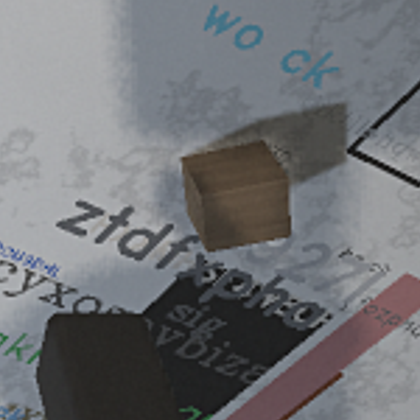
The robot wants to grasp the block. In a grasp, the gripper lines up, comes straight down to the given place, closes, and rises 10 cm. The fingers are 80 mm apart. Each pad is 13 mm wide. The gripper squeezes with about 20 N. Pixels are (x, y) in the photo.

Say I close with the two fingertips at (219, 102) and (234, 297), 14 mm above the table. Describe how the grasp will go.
It's held firmly, and lifts cleanly.
